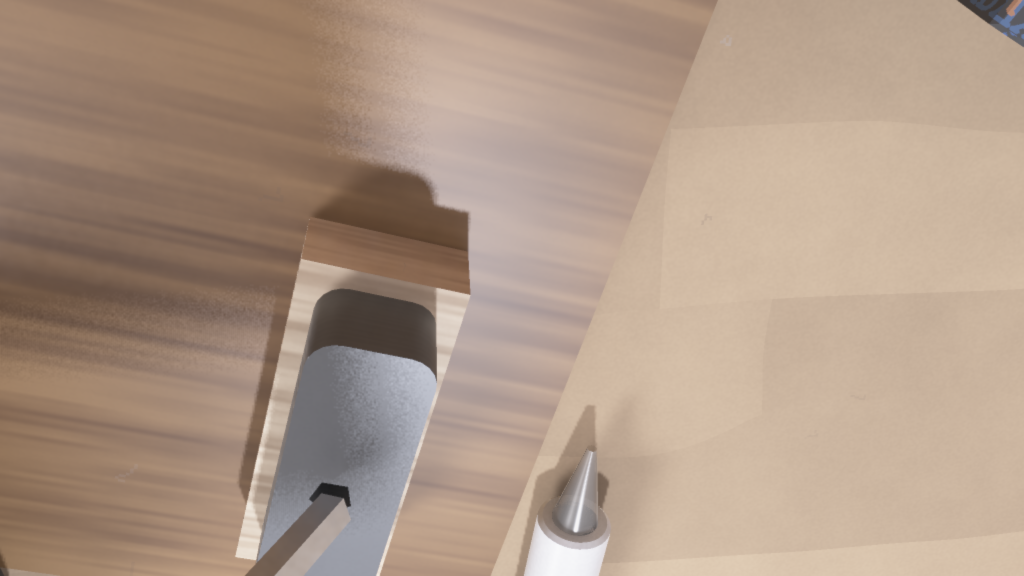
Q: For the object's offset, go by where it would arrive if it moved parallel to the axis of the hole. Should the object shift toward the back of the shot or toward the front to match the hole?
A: Toward the back
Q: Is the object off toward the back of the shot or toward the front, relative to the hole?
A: Toward the front
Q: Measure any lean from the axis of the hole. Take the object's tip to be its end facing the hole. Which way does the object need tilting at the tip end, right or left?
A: Left
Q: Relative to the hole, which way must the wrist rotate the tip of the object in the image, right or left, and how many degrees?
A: Left, 24 degrees
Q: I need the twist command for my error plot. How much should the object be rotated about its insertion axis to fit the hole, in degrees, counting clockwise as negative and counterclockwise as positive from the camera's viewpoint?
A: -16°
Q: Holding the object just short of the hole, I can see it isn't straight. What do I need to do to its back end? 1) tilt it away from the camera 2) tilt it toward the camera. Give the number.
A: 1
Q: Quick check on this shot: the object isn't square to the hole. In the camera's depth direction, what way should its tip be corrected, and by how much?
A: Toward the camera, 8°
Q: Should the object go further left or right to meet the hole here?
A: left
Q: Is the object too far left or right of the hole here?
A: right
